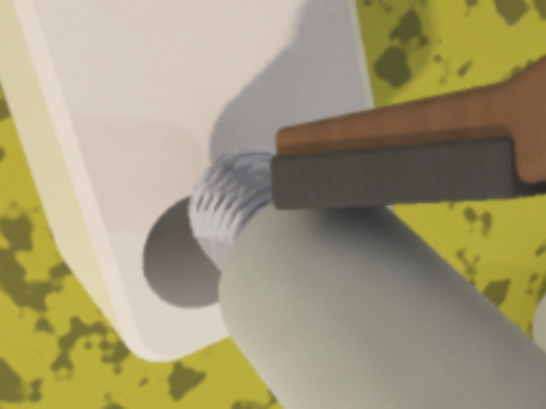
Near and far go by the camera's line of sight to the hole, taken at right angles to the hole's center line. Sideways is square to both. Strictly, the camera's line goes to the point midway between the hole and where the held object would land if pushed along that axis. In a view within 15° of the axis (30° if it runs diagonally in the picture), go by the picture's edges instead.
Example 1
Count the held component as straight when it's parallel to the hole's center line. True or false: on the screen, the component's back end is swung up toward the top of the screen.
False

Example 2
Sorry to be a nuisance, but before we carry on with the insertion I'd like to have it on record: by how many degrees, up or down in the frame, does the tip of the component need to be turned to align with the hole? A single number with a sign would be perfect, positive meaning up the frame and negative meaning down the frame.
-3°

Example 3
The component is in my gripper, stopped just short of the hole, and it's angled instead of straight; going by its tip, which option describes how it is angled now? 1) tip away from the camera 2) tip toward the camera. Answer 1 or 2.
1

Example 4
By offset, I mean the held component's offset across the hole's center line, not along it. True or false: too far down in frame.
False

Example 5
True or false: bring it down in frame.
True

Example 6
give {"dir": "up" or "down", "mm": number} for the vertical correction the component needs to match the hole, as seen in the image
{"dir": "down", "mm": 9}
